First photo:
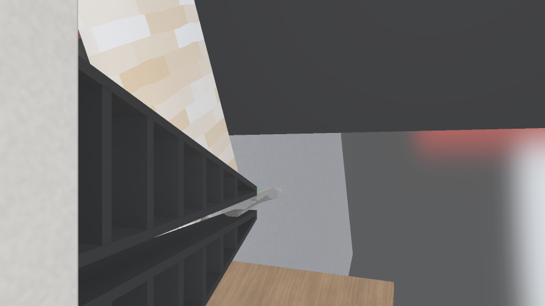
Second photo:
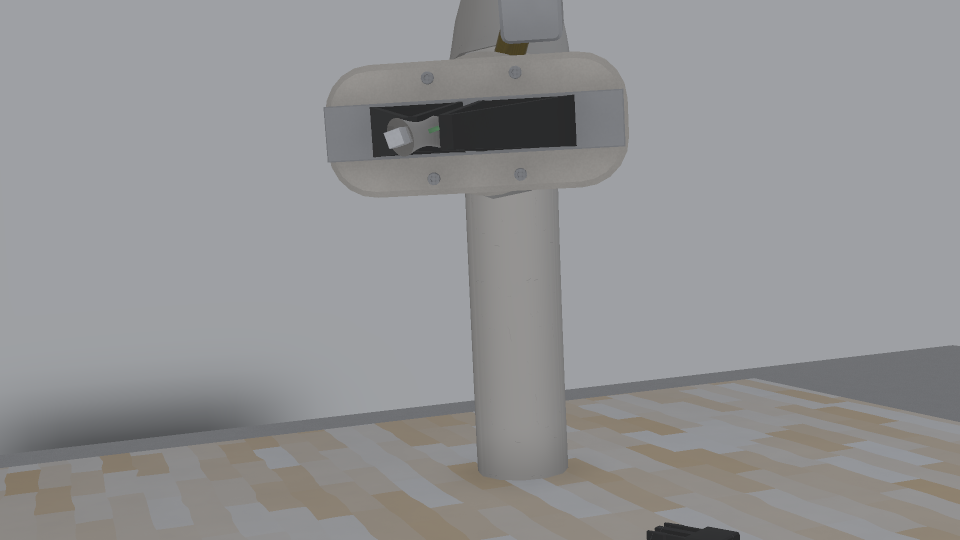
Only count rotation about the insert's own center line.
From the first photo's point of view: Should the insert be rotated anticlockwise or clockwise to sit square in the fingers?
anticlockwise
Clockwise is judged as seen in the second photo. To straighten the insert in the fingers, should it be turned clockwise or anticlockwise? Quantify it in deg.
17° clockwise
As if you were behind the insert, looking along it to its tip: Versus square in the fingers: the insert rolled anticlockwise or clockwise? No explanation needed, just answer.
clockwise
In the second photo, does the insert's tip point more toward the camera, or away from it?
toward
